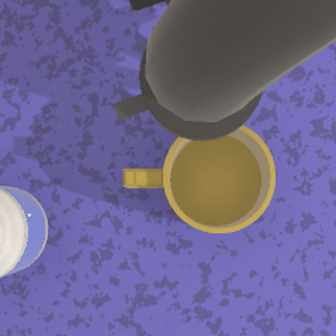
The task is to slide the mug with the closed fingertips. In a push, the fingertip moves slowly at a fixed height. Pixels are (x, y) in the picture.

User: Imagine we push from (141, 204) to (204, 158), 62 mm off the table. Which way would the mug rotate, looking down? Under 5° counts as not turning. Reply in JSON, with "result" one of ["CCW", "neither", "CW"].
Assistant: {"result": "CW"}

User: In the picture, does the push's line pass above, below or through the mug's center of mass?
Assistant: Above it

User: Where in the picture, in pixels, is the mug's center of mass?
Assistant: (208, 178)

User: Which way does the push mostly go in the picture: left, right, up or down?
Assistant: right
